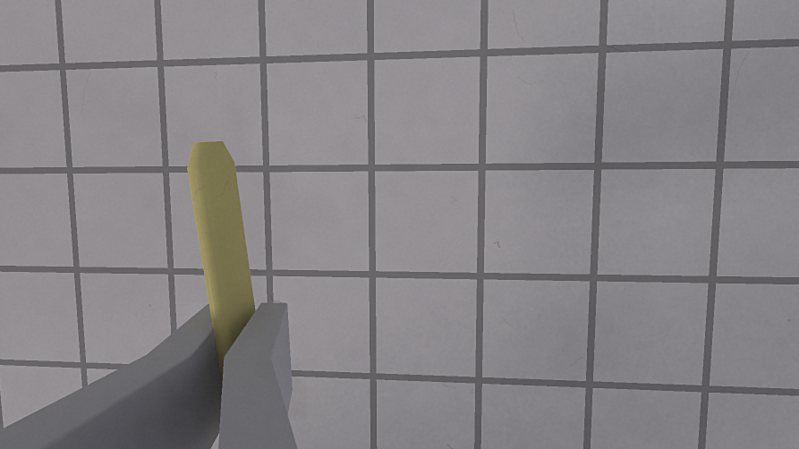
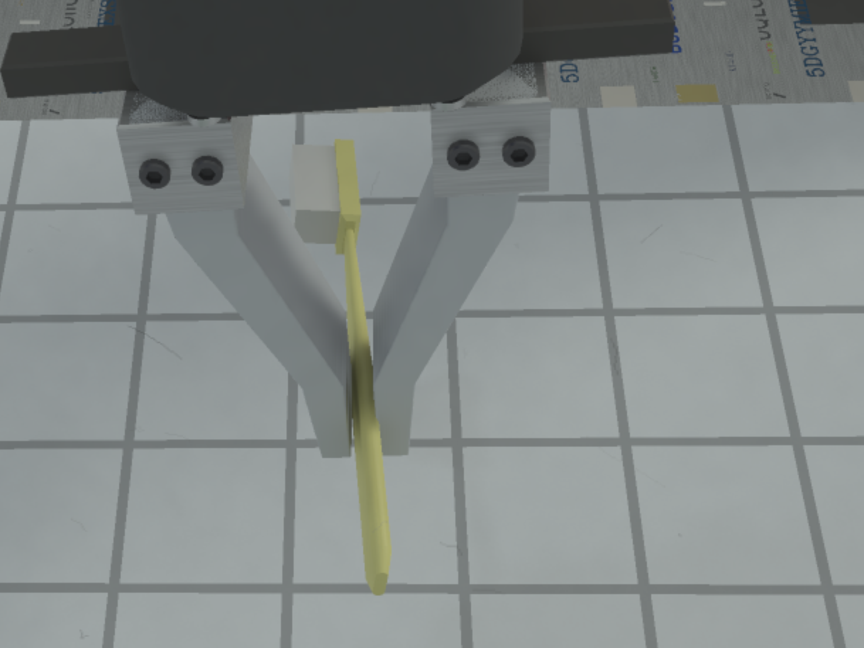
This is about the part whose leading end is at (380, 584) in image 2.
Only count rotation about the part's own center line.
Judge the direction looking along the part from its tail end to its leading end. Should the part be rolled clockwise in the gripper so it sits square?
Yes
